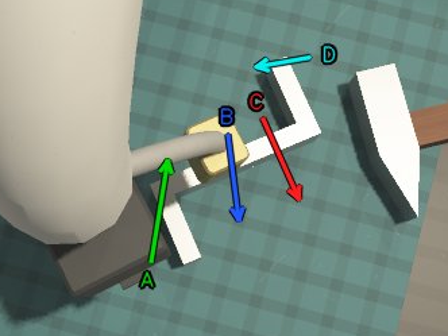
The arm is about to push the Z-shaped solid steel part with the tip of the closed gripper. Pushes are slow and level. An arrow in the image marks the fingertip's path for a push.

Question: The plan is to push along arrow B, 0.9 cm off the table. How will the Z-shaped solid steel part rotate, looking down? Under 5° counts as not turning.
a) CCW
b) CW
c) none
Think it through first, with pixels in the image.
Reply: The push goes from [228, 135] to [238, 219].
In the image, it goes mostly down.
The center of mass is at [234, 162].
The push's line passes through the center of mass.
Pushing down, through the center of mass, slides it with almost no turn.
Answer: c
